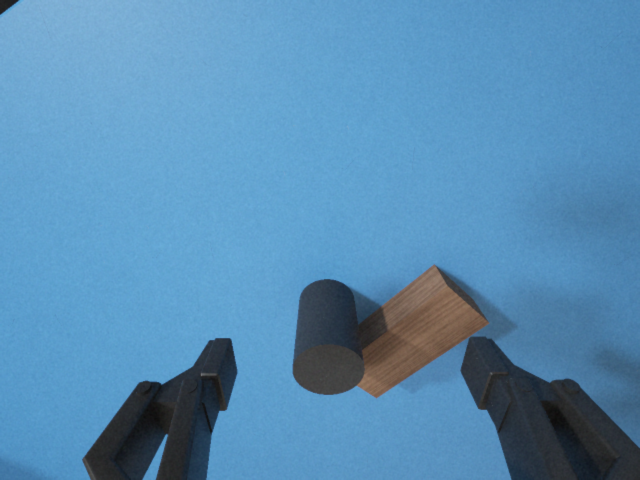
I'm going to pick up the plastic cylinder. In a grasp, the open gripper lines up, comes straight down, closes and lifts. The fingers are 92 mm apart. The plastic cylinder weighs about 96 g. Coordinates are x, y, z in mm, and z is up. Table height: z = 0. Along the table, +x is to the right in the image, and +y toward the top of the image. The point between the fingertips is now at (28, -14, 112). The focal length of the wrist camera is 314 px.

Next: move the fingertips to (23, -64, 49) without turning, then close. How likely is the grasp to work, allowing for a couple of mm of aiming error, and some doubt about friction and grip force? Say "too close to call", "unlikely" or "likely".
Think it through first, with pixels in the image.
Open fingertips: (259, 335) and (400, 334)
Their height above the table: 49 mm
Way in: clear.
The fingers overlap it by 18 mm from their tips.
Width at the pads: 43 mm
Once gripped, the pads press on it about 10° from head-on.
Weight: about 96 g
Center of mass: (327, 331), 12 mm horizontally from the middle of where it's gripped
The pads can hold that.
Answer: likely

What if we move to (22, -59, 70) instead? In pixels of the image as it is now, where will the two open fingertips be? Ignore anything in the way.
(251, 354) and (407, 353)

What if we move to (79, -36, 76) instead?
(350, 332) and (522, 331)

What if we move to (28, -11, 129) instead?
(222, 386) and (484, 384)

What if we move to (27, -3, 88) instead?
(243, 296) and (445, 294)
